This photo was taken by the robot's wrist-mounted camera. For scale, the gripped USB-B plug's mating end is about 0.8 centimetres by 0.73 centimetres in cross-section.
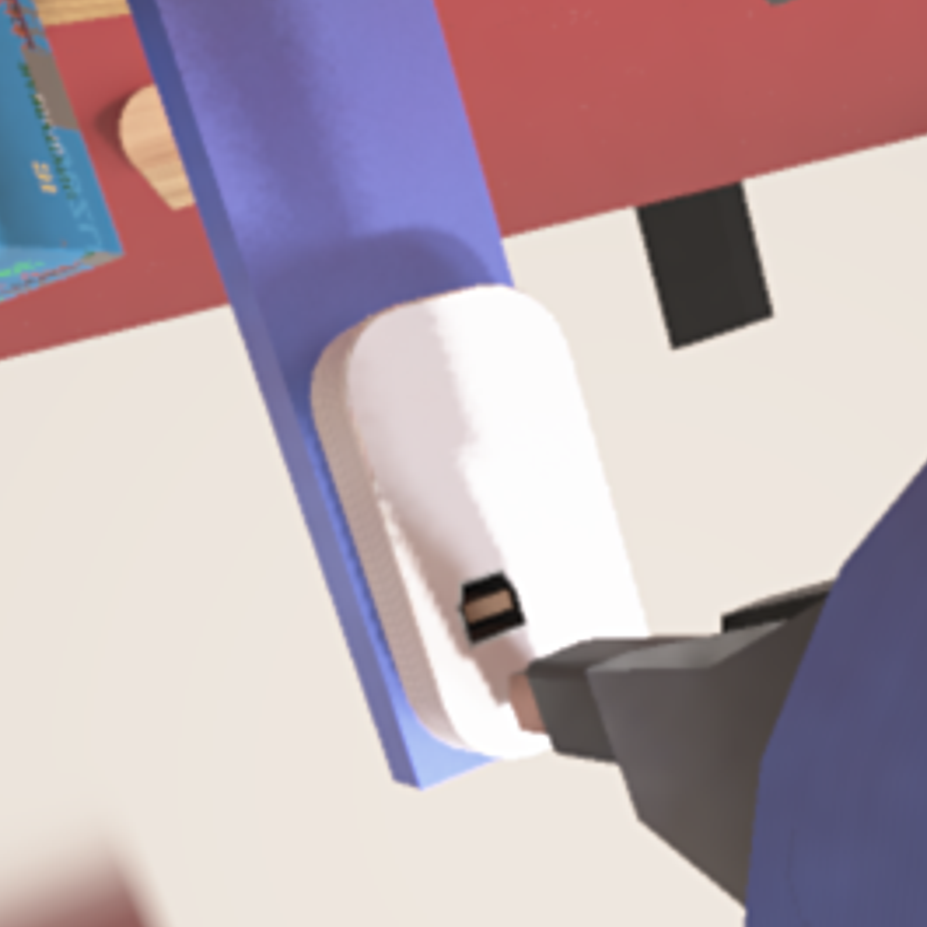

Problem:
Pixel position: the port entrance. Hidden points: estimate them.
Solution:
(490, 606)
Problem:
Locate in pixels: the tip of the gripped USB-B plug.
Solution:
(536, 694)
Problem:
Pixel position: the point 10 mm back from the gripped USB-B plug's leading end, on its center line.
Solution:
(568, 696)
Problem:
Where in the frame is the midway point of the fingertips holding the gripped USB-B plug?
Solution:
(694, 707)
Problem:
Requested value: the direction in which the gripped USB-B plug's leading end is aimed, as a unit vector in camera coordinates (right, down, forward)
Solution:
[-0.43, -0.08, 0.90]
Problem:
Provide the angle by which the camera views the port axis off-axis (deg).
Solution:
24
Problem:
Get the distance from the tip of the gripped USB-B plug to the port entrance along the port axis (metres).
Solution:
0.0039
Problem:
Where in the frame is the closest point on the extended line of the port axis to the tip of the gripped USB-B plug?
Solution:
(503, 605)
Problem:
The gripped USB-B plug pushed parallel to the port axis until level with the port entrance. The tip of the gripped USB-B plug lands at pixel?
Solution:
(523, 692)
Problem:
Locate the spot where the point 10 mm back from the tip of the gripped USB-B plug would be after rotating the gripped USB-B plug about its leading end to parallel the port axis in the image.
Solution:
(572, 698)
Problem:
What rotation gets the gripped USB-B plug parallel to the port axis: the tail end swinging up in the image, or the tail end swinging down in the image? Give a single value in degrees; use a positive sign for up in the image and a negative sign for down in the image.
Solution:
-1
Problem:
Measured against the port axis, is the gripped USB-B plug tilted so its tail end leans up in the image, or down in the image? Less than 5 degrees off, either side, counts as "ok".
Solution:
ok
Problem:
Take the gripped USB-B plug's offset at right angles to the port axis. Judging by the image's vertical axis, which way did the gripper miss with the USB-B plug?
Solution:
Down
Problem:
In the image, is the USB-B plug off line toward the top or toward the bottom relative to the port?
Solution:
Toward the bottom
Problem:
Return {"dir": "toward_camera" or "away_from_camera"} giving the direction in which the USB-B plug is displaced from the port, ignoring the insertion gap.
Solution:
{"dir": "away_from_camera"}
